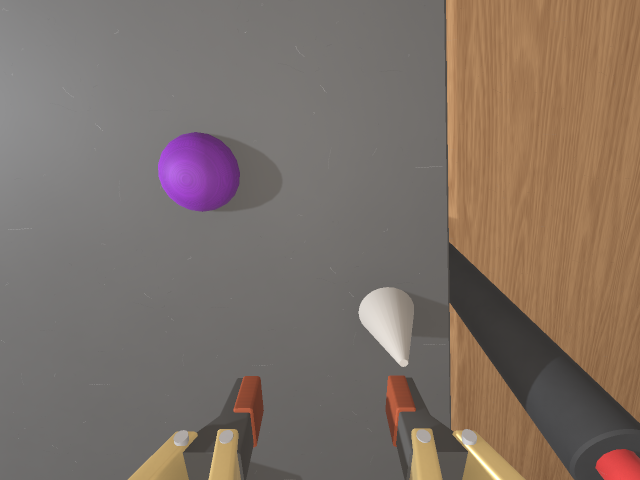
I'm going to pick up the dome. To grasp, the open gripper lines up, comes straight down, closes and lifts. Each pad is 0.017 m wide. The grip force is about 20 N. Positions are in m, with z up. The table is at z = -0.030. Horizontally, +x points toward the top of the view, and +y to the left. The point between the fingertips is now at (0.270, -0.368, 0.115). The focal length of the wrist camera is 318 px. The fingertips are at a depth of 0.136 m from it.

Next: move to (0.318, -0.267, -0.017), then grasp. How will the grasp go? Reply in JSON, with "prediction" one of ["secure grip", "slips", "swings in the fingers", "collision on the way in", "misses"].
{"prediction": "collision on the way in"}

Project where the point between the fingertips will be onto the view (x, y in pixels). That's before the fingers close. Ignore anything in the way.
(192, 205)

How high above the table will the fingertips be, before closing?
0.013 m

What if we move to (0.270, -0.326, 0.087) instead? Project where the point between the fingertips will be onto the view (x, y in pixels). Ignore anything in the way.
(242, 348)

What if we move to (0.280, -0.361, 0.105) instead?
(309, 358)
